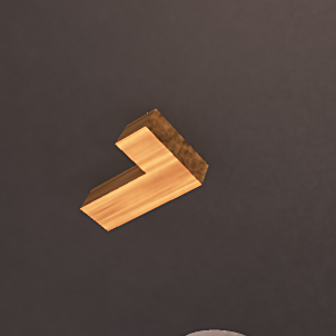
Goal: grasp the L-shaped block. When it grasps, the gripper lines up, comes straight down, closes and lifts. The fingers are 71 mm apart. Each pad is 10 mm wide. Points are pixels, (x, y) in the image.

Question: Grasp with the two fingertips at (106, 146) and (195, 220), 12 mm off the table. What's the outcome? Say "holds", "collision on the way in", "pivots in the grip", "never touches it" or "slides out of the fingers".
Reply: holds
